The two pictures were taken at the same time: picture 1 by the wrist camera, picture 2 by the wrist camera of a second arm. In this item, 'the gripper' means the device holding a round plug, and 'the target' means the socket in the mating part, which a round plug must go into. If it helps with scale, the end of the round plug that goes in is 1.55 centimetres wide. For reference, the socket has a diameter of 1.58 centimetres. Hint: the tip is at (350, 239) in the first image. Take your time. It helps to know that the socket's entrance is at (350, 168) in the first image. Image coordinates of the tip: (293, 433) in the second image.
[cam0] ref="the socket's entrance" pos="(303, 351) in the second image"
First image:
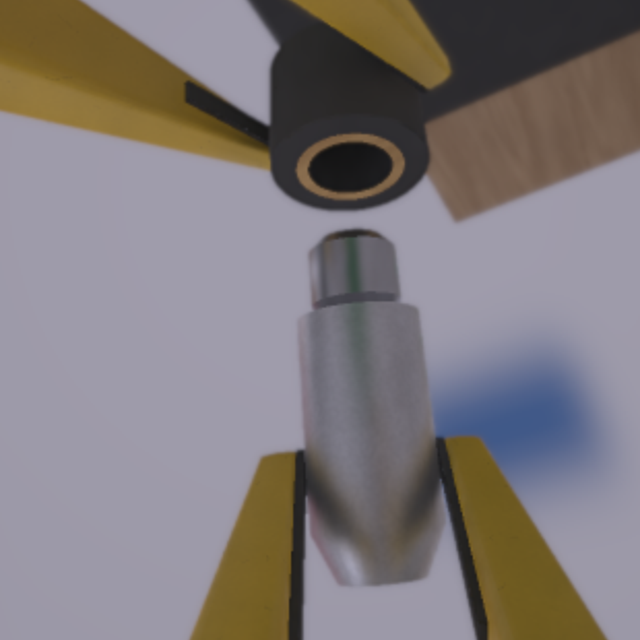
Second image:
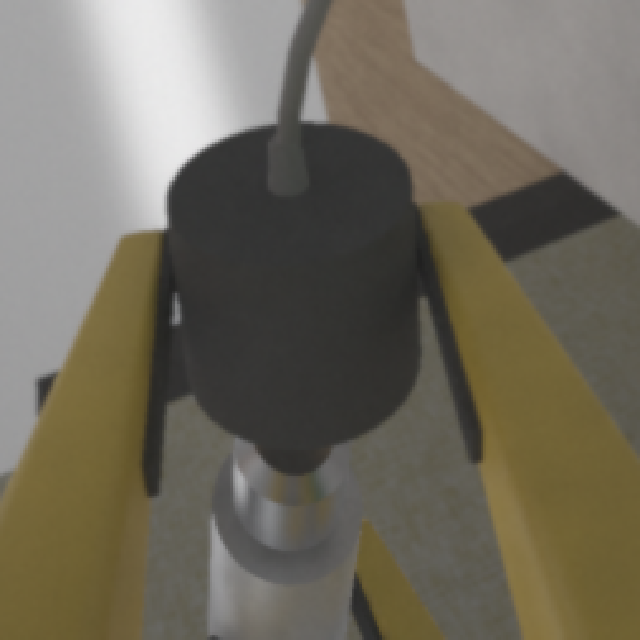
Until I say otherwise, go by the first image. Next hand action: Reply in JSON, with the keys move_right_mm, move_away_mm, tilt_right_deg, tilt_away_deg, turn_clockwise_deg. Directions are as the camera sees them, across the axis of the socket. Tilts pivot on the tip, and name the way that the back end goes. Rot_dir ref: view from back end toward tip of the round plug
{"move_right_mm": 1.1, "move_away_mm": -2.4, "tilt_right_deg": 0, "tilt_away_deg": -13, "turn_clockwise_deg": 0}
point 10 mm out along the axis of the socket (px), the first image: (354, 213)
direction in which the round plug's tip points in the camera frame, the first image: [-0.08, -0.92, 0.39]
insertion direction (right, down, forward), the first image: [-0.06, -0.81, 0.59]
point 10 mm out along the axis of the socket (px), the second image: (309, 416)
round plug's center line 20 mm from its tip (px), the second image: (285, 526)
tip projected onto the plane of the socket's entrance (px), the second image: (284, 346)
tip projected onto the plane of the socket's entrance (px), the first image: (345, 176)
